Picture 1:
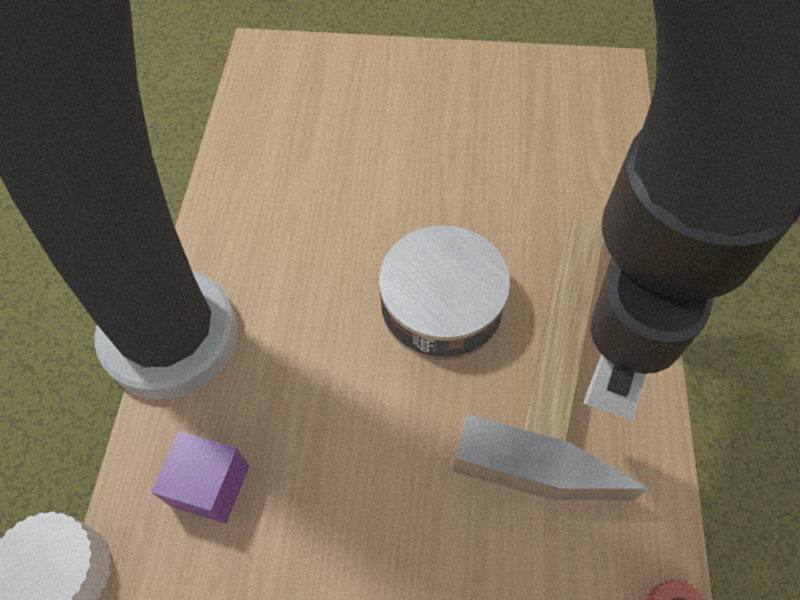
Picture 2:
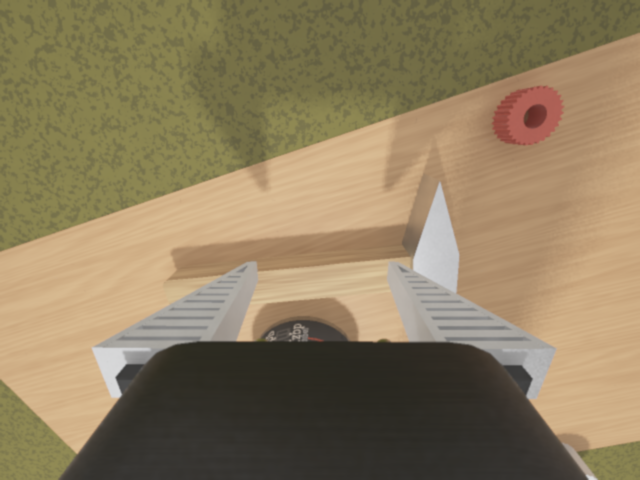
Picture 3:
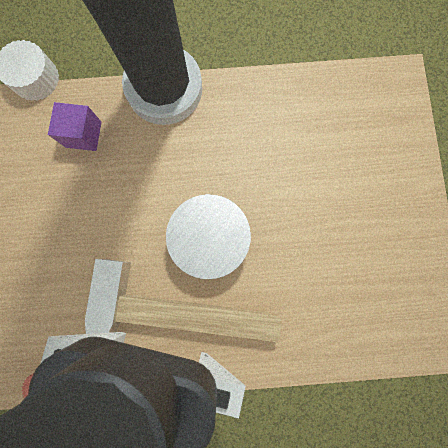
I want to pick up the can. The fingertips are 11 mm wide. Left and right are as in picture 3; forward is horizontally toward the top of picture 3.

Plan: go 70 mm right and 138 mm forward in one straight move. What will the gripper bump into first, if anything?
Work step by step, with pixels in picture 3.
Path of the gripper's tip: [162, 348] to [238, 199]
Height above the table: 50 mm to 50 mm
Nothing is in the way.
Answer: Nothing
